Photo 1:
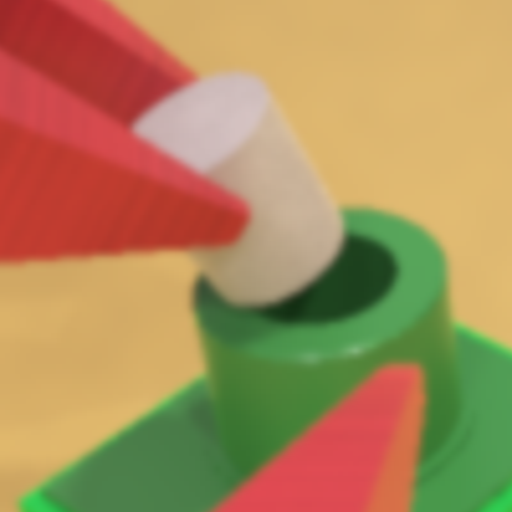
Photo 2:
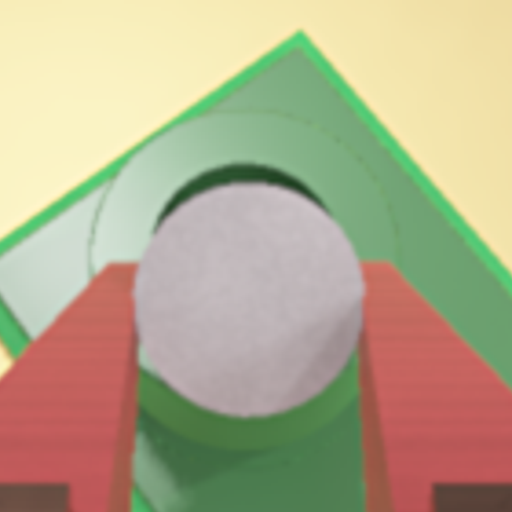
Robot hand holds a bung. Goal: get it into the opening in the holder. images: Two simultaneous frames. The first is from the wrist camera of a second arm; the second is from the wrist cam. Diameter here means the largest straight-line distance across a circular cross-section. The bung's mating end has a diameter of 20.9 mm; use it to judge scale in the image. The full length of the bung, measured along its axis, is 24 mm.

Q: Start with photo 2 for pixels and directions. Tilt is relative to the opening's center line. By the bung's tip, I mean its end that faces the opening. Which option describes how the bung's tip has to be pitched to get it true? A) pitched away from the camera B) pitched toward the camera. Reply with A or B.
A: B
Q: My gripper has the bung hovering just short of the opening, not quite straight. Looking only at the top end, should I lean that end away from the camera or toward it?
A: Away from the camera.
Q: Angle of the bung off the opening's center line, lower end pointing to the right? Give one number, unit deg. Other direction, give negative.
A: -1
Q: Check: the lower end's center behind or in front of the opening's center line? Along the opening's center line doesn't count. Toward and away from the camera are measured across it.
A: In front
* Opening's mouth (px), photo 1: (320, 277)
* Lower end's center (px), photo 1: (281, 253)
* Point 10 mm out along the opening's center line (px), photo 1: (311, 219)
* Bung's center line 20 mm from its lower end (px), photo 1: (207, 150)
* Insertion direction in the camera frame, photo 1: [0.01, 0.84, 0.55]
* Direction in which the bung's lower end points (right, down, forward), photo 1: [0.34, 0.71, 0.61]
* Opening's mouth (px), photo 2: (244, 252)
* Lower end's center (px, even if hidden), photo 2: (244, 279)
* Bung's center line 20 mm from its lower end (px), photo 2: (248, 295)
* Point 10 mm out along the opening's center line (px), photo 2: (244, 224)
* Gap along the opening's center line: 5.2 mm
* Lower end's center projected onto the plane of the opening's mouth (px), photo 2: (244, 292)
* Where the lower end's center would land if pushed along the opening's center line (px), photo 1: (286, 283)
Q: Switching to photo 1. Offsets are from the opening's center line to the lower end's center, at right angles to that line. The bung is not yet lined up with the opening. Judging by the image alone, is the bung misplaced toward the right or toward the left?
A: Toward the left
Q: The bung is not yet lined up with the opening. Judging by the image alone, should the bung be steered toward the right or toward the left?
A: Toward the right
